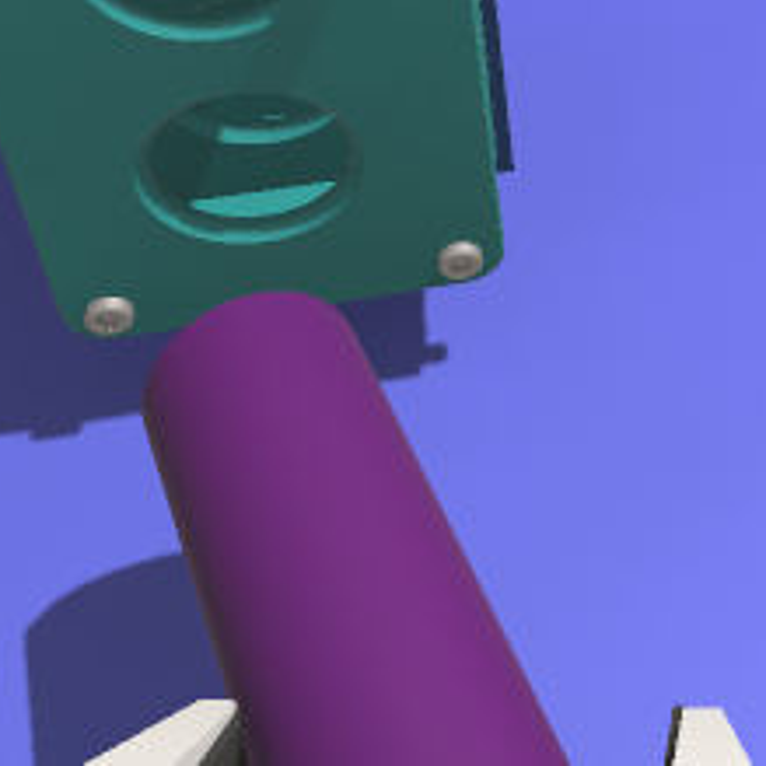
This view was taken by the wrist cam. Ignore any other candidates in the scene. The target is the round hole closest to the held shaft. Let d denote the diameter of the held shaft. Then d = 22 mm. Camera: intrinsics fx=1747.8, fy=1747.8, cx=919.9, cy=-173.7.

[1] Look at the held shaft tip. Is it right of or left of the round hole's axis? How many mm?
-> 1.0 mm right

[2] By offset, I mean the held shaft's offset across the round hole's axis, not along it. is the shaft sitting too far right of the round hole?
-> yes

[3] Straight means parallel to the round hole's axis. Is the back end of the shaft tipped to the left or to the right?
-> right

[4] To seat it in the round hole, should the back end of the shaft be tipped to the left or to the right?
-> left

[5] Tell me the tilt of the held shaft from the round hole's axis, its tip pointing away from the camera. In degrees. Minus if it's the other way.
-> 17

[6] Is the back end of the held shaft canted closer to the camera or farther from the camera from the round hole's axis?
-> closer

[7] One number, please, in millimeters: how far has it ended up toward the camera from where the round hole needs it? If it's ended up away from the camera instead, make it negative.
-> -5.1 mm

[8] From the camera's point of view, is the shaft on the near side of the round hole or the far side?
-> The far side.

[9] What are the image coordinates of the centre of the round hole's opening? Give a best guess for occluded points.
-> [250, 169]

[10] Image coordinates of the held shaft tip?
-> [249, 372]

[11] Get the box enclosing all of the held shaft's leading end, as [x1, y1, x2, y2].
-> [158, 297, 335, 445]

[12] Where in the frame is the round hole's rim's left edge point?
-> [146, 171]

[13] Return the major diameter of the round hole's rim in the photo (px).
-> 206

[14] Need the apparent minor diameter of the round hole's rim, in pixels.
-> 134

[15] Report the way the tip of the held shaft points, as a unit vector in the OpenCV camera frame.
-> [-0.53, -0.33, 0.78]

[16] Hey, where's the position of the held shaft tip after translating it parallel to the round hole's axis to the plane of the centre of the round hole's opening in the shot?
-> [257, 200]
